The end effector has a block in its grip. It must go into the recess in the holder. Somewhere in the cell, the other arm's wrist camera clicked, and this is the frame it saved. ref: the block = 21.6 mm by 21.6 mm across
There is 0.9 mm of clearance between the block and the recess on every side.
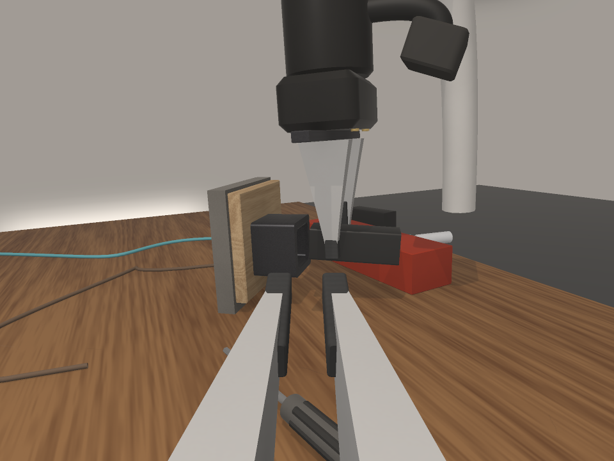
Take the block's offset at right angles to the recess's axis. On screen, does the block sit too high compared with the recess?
Yes
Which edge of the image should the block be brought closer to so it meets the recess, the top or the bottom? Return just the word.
bottom
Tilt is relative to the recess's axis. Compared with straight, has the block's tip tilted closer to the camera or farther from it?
Closer to the camera.
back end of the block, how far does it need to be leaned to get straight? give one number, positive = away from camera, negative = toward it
-8°
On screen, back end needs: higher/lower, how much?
Higher, 2°
